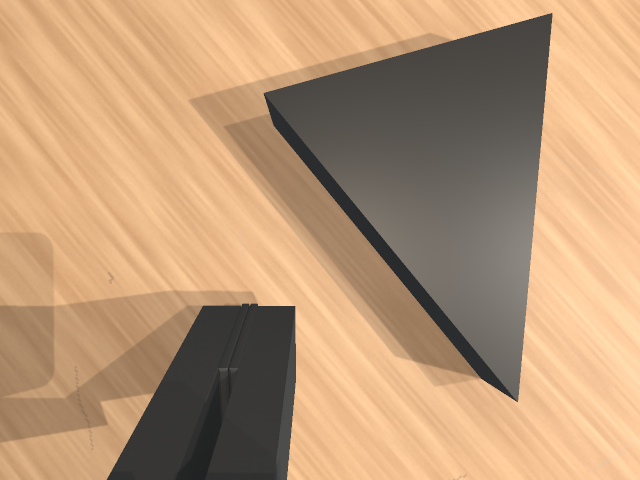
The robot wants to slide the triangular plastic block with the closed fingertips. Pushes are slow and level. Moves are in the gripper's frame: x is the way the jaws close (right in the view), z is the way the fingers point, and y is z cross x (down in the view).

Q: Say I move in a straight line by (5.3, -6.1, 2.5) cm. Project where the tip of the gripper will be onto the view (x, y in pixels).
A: (450, 96)

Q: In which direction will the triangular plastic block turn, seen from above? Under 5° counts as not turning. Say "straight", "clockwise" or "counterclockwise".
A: clockwise
